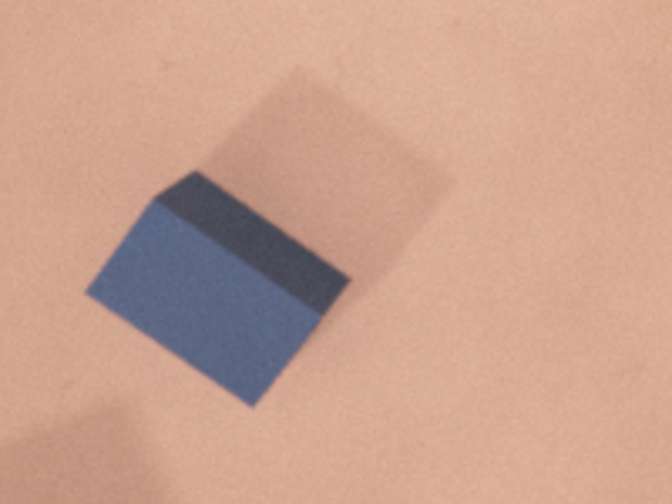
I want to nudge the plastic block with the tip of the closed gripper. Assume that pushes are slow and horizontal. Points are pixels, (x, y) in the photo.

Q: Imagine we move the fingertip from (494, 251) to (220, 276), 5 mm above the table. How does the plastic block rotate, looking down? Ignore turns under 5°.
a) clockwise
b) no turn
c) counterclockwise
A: a
